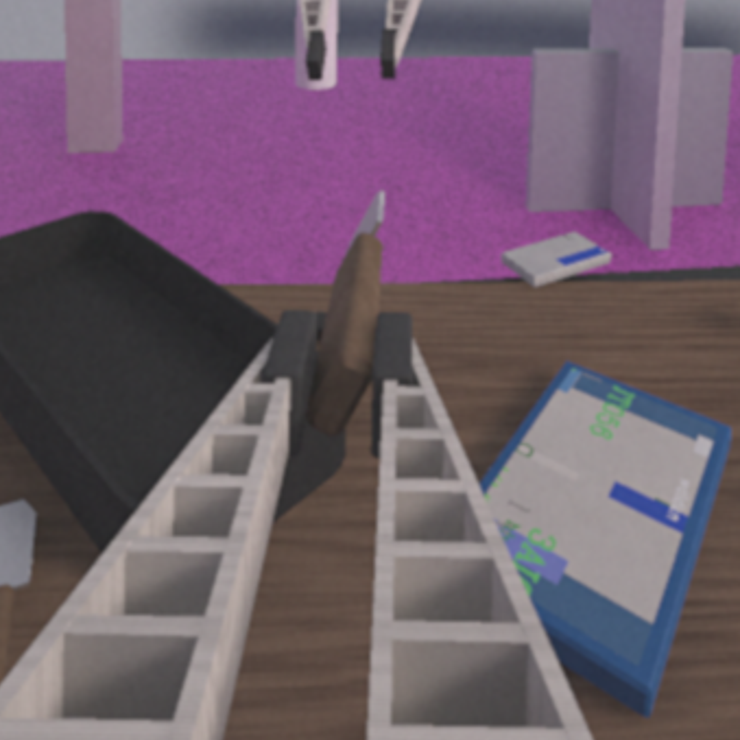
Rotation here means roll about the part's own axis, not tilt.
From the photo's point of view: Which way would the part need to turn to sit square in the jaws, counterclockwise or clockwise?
Counterclockwise
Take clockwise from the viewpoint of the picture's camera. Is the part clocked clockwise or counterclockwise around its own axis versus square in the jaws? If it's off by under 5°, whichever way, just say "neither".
Clockwise
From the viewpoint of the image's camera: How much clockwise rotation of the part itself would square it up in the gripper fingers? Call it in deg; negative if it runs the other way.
-27
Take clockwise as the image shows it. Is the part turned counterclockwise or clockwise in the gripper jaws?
Clockwise
